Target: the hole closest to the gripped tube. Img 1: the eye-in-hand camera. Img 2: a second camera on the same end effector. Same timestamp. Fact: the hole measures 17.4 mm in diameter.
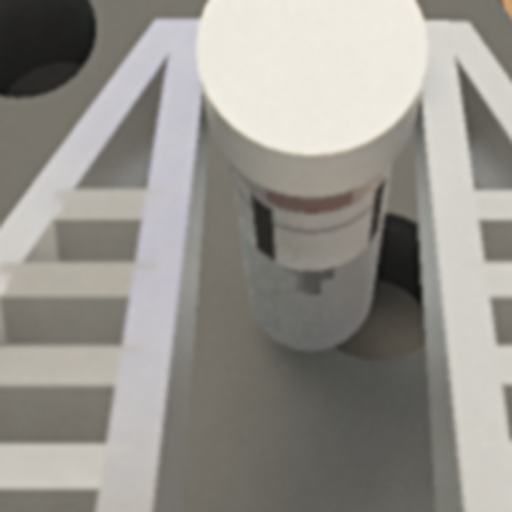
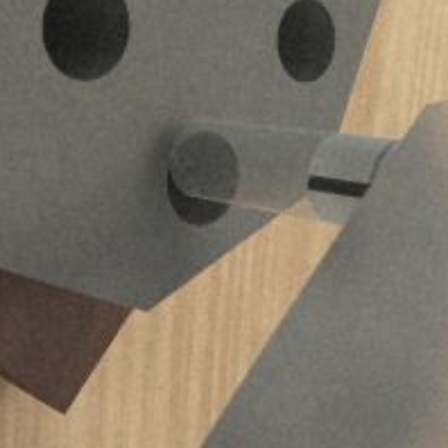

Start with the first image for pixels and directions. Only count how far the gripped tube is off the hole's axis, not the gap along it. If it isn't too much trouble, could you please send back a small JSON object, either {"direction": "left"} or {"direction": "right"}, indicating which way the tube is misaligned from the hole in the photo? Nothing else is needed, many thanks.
{"direction": "left"}
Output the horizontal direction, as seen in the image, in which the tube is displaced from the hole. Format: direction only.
left
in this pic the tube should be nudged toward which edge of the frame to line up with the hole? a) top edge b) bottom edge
a
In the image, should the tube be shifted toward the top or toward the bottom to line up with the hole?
Toward the top
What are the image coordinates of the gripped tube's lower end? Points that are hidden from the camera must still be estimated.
(310, 291)
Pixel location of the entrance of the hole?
(377, 284)
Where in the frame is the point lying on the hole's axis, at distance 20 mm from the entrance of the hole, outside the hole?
(385, 233)
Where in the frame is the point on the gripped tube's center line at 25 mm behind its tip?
(311, 224)
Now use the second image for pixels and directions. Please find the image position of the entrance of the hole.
(203, 178)
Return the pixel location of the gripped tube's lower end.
(196, 157)
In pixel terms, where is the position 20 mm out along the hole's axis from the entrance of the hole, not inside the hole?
(279, 192)
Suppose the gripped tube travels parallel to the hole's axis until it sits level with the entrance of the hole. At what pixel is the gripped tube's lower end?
(177, 154)
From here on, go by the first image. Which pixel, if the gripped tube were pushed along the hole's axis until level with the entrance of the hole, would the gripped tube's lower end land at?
(310, 304)
